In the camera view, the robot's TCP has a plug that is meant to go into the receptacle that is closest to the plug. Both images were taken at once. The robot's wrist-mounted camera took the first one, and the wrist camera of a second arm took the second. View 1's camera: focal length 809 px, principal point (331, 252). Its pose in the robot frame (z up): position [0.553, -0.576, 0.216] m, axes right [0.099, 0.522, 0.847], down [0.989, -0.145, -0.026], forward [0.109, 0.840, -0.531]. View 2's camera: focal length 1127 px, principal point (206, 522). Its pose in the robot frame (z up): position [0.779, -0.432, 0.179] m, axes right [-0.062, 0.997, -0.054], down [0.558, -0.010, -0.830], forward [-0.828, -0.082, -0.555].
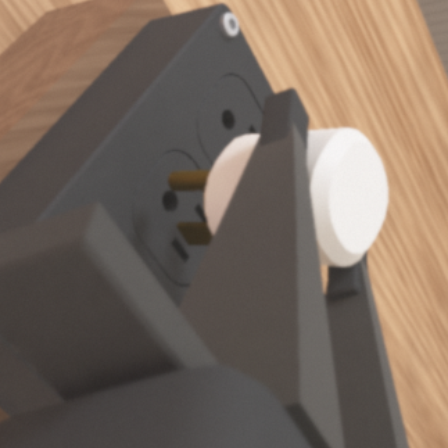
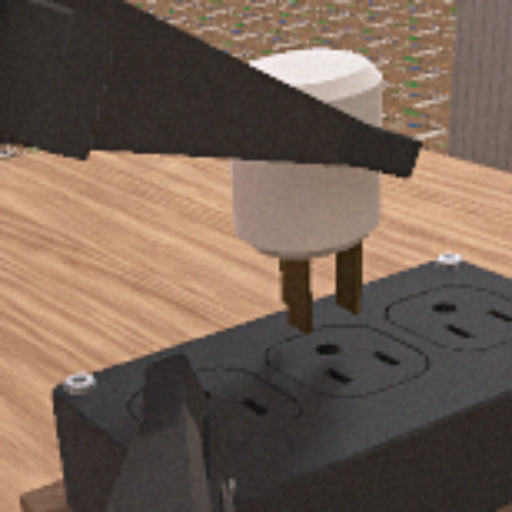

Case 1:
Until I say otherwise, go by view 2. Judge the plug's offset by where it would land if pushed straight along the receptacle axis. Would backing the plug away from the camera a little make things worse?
Yes
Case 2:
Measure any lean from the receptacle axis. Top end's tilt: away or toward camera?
toward
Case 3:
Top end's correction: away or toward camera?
away
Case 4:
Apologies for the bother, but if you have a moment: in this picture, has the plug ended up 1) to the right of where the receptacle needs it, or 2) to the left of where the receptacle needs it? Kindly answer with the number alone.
2
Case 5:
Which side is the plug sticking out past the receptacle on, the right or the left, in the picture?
left
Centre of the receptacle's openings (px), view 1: (182, 218)
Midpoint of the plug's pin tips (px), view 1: (185, 199)
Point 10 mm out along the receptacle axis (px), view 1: (212, 216)
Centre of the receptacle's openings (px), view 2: (345, 358)
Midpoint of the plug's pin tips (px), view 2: (309, 311)
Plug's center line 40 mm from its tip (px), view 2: (304, 116)
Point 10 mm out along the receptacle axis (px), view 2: (346, 314)
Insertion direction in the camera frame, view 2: [0.05, 0.83, 0.56]
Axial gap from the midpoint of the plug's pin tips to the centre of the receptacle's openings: 9 mm
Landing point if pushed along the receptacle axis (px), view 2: (309, 349)
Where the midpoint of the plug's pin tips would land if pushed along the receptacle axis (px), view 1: (159, 202)
